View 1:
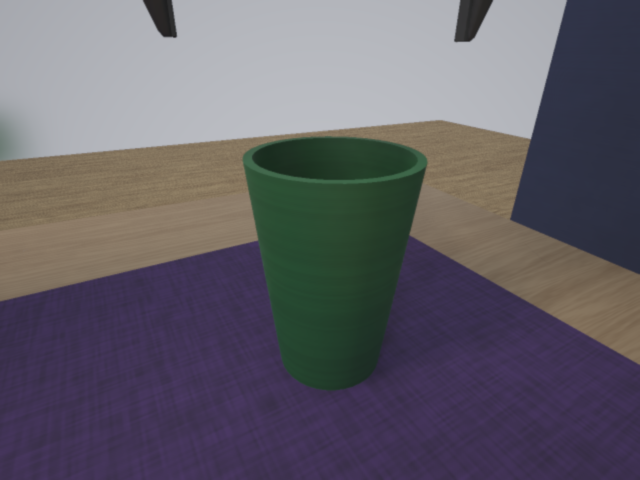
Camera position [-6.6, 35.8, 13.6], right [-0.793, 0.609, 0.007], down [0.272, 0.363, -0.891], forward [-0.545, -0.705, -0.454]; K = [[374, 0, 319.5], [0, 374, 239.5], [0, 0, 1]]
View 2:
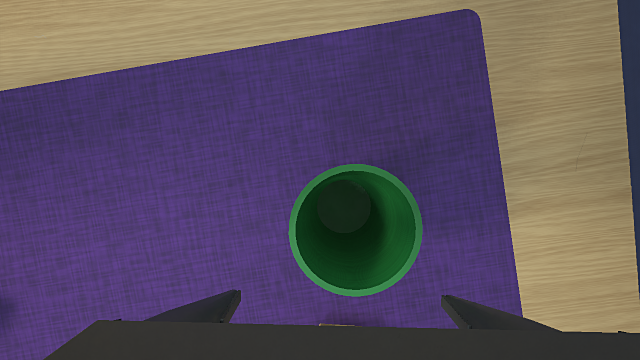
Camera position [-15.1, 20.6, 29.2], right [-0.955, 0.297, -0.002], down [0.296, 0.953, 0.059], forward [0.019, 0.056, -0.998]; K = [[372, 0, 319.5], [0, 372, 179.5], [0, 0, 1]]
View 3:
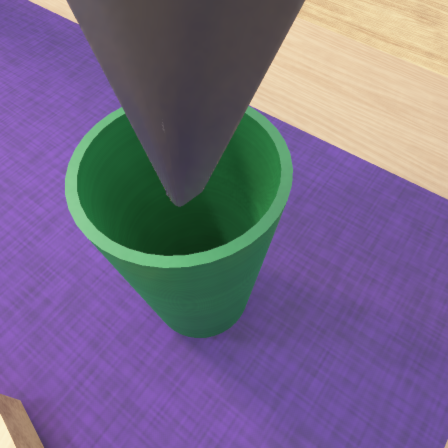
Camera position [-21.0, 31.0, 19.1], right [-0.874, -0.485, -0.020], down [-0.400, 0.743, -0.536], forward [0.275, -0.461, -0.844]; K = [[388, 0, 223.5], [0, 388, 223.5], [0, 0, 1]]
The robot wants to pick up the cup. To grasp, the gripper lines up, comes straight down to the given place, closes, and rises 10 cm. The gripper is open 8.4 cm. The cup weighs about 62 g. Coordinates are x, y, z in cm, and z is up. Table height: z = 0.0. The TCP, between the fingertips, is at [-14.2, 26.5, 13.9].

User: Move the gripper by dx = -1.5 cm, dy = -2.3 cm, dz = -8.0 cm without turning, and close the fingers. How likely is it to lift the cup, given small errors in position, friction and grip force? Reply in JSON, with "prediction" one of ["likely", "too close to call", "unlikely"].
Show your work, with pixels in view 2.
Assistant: Open fingertips: [279, 208] and [412, 211]
Their height above the table: 5.9 cm
Way in: clear.
The fingers overlap it by 4.1 cm from their tips.
Width at the pads: 6.6 cm
Once gripped, the pads press on it head-on.
Weight: about 62 g
Center of mass: [348, 215], 0.5 cm horizontally from the middle of where it's gripped
The pads can hold that.
Answer: {"prediction": "likely"}
